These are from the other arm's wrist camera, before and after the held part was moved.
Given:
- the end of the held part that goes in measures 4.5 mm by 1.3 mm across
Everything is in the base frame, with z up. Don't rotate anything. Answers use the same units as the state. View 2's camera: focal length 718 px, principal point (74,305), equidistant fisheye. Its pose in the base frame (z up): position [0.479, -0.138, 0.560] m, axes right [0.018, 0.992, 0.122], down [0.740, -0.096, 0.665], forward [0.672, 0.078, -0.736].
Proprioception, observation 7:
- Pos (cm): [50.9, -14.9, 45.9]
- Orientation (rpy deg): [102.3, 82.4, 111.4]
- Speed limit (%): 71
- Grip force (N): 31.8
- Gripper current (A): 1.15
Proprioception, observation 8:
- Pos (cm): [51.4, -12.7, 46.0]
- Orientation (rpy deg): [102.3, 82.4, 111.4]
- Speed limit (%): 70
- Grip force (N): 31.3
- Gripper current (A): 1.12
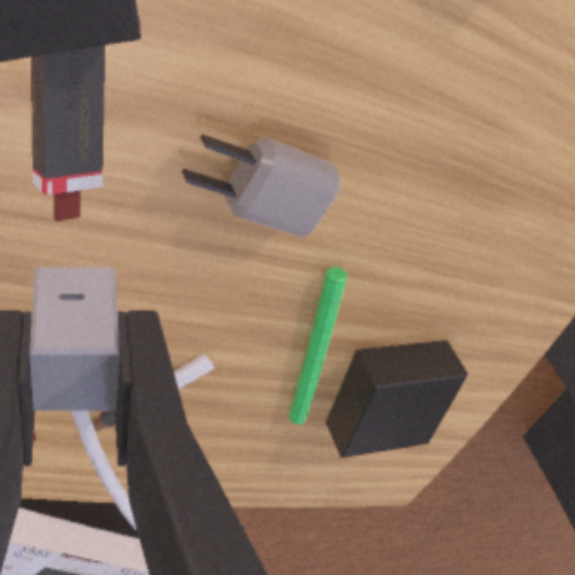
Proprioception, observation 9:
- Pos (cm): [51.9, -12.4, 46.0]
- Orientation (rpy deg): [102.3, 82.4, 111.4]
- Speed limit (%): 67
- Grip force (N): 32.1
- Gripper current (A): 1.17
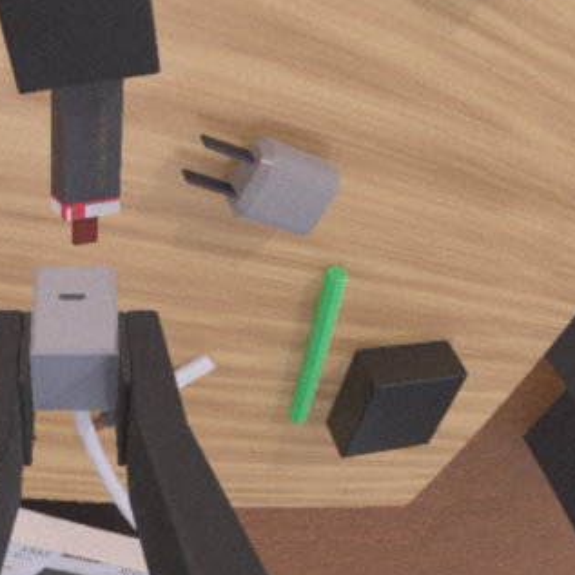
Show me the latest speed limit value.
67%

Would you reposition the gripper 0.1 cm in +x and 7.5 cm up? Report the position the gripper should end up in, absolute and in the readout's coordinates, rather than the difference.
[52.0, -12.4, 53.5]
